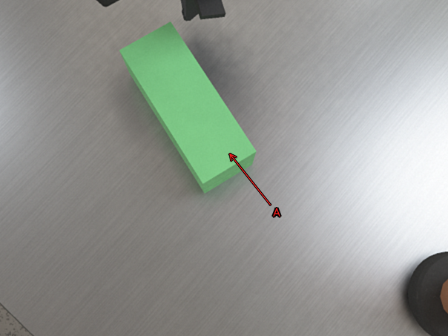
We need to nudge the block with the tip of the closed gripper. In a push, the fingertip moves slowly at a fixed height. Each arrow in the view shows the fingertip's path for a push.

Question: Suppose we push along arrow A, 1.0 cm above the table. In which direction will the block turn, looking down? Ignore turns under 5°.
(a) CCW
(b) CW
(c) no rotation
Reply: c
